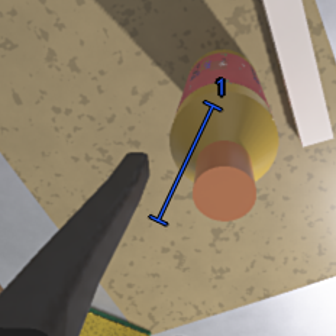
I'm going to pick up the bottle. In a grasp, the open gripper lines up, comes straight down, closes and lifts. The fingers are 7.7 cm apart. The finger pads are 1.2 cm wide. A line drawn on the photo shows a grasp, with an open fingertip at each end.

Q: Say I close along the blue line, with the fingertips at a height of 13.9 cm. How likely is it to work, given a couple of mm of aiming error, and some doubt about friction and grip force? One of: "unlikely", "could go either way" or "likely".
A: unlikely
